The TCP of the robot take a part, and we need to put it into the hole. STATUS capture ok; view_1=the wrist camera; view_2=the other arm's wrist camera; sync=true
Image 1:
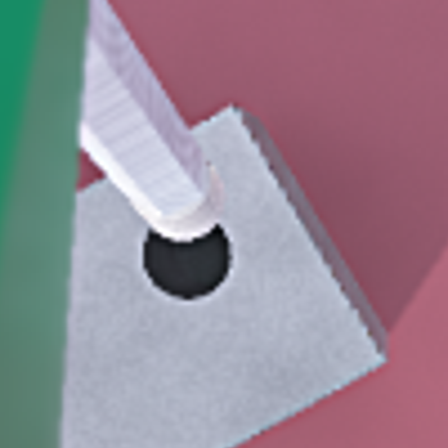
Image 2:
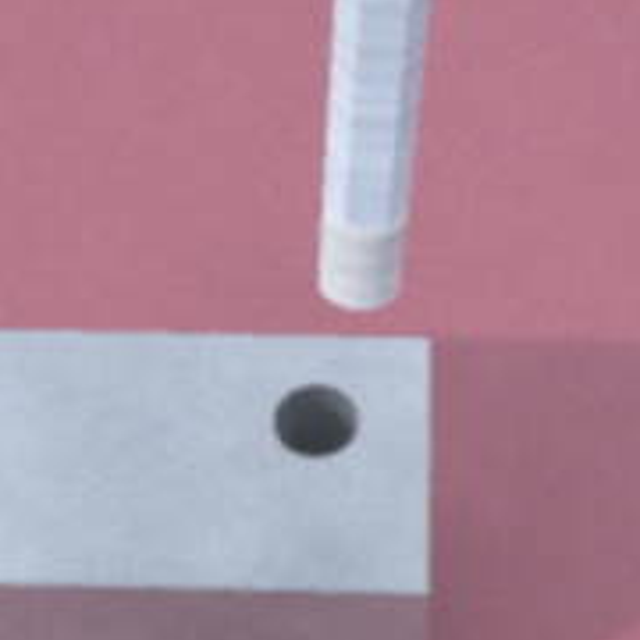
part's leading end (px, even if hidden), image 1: (185, 200)
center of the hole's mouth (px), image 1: (186, 255)
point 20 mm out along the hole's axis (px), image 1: (167, 260)
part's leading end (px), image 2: (358, 289)
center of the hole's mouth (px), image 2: (316, 420)
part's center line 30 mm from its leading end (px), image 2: (377, 71)
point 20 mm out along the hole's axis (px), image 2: (311, 331)
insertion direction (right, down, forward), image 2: [0.00, 0.53, 0.85]
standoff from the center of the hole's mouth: 21.9 mm
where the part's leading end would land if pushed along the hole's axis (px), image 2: (359, 389)
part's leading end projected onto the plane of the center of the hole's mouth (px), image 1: (204, 200)
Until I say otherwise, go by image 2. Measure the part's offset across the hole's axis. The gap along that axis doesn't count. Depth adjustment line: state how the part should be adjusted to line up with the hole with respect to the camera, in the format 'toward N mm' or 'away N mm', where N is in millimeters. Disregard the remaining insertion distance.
toward 4.6 mm
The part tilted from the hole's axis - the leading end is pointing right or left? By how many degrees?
left, 4°
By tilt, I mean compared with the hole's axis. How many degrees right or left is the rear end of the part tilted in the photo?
4° right.
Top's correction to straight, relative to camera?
12° toward the camera.
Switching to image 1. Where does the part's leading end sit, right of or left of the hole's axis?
right
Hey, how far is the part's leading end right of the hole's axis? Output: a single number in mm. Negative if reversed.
2.2
